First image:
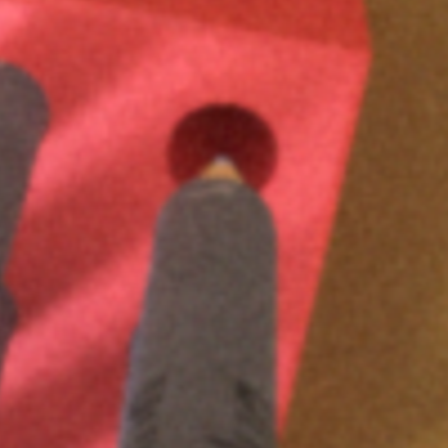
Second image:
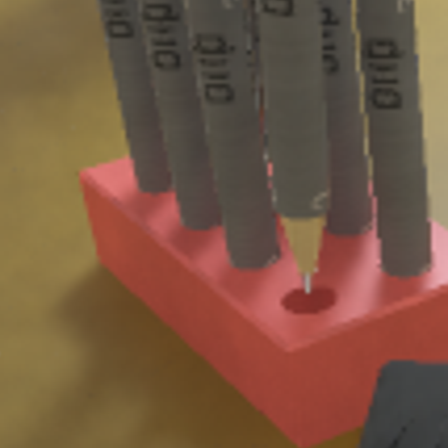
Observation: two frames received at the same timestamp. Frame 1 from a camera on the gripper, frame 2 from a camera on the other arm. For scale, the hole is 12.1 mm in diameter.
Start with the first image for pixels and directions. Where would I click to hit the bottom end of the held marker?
(221, 163)

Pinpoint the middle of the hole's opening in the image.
(222, 154)

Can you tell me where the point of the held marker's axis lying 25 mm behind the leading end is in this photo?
(214, 252)

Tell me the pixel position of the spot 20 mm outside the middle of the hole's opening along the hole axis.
(217, 239)

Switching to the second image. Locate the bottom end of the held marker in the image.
(308, 291)

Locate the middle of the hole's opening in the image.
(309, 300)

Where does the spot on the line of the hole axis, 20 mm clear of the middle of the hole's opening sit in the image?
(297, 214)

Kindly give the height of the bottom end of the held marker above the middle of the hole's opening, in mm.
2.1

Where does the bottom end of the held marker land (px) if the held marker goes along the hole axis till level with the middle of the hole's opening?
(309, 299)

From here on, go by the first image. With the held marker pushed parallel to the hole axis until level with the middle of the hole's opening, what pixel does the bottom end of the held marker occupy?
(222, 155)

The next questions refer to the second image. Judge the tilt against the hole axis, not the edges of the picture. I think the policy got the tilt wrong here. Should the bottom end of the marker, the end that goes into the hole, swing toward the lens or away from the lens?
toward

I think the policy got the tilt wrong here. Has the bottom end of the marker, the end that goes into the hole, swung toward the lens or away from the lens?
away

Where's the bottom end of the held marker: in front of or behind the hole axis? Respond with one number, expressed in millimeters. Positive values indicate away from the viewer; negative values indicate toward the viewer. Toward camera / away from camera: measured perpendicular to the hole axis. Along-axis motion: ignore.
0.0

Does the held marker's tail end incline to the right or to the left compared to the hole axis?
Right
